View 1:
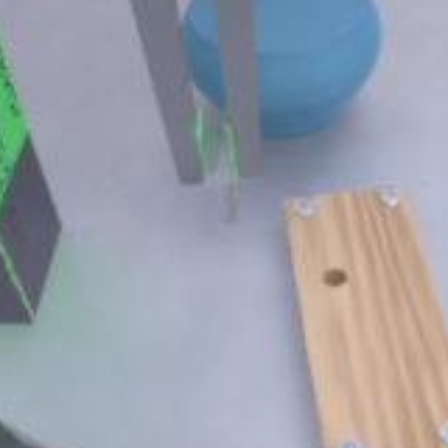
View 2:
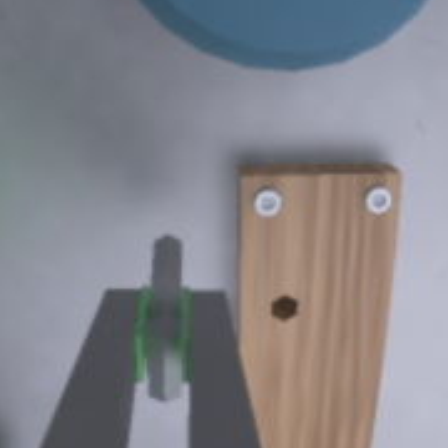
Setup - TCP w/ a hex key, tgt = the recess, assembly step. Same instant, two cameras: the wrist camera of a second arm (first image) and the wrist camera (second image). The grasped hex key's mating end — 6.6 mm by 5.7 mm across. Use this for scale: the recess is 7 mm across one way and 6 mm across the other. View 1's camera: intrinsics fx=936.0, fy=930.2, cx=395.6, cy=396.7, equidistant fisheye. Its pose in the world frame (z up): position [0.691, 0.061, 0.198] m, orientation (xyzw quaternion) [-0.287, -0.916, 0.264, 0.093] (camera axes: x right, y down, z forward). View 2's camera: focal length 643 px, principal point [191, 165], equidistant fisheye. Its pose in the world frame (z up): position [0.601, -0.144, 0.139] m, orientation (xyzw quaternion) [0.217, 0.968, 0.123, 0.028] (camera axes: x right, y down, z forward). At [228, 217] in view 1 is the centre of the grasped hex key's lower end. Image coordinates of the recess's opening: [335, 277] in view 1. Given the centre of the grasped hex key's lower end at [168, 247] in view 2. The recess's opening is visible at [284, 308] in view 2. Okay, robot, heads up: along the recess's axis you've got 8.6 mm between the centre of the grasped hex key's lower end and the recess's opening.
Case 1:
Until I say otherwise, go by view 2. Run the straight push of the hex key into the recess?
Not yet. Swing the hex key's back end 9° closer to the camera, pivoting on its tip. Shift the hex key 0.0229 m right and 0.0221 m farther from the camera. Then push it straight in.
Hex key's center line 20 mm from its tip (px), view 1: [220, 171]
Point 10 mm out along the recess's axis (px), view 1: [333, 252]
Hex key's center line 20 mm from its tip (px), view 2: [165, 304]
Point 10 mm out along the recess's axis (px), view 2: [291, 329]
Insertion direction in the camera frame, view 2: [0.00, -0.25, 0.97]
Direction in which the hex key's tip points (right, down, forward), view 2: [-0.01, -0.39, 0.92]
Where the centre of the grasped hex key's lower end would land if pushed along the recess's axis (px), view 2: [169, 232]
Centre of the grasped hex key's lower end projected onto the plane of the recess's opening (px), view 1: [232, 238]
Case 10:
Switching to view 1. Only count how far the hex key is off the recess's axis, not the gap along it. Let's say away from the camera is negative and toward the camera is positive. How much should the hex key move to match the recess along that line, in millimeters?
+18.4 mm
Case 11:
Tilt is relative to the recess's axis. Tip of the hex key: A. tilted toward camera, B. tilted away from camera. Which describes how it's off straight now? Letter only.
B
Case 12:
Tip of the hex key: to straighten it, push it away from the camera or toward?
Toward
